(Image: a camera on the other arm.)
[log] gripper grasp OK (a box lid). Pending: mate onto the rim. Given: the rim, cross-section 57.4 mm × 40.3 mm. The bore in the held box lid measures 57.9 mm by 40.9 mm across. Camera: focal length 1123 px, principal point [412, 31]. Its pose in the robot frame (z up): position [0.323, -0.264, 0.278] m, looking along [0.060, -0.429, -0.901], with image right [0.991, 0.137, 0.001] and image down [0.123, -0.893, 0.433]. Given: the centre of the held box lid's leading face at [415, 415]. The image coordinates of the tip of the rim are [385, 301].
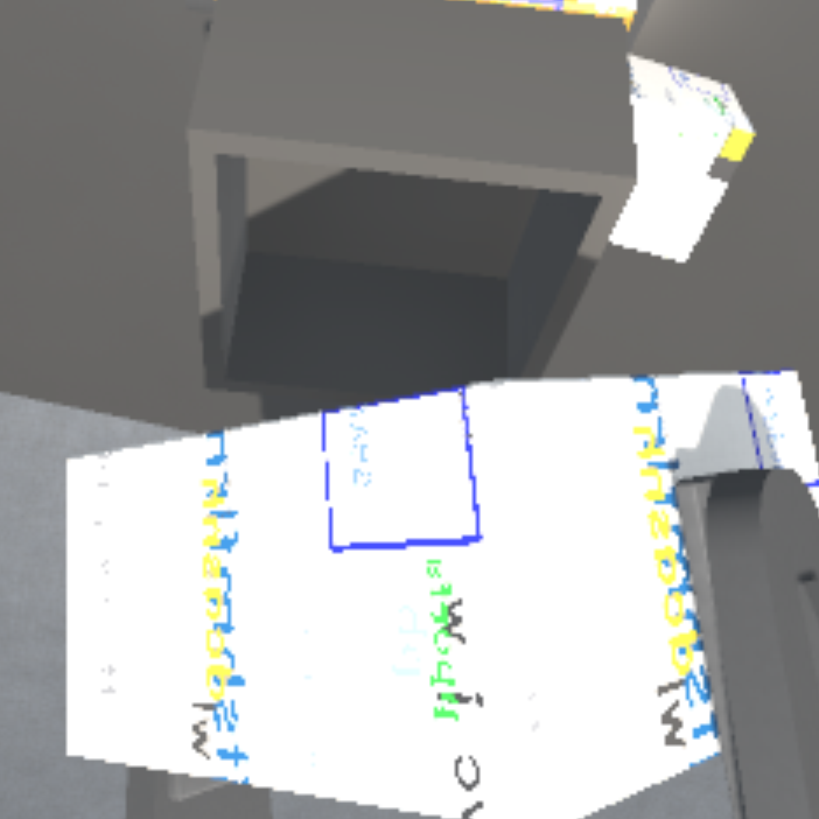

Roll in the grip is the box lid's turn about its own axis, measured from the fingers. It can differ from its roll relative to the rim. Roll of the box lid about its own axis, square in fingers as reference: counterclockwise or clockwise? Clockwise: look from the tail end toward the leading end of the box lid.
Counterclockwise
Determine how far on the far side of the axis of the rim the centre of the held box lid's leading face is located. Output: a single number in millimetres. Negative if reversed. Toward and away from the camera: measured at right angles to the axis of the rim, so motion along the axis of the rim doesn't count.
-1
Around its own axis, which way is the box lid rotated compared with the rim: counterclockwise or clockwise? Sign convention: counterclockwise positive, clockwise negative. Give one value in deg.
-37
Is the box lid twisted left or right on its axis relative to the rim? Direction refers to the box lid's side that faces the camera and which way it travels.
Right
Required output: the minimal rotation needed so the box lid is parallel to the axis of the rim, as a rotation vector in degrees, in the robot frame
[-17, -11, -5]
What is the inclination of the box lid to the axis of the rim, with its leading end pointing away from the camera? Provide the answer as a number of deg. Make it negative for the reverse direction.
-19
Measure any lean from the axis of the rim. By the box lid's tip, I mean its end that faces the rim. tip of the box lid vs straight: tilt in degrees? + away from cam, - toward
-19°
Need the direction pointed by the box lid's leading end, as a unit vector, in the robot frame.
[-0.20, 0.65, -0.73]
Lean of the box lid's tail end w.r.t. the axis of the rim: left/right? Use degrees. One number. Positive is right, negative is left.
10
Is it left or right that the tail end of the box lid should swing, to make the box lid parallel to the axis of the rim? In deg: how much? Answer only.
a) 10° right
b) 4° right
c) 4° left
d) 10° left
d
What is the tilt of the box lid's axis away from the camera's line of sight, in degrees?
87
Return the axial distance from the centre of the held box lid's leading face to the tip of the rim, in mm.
13
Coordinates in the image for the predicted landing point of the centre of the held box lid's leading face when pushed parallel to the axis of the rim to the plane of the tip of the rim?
[421, 301]
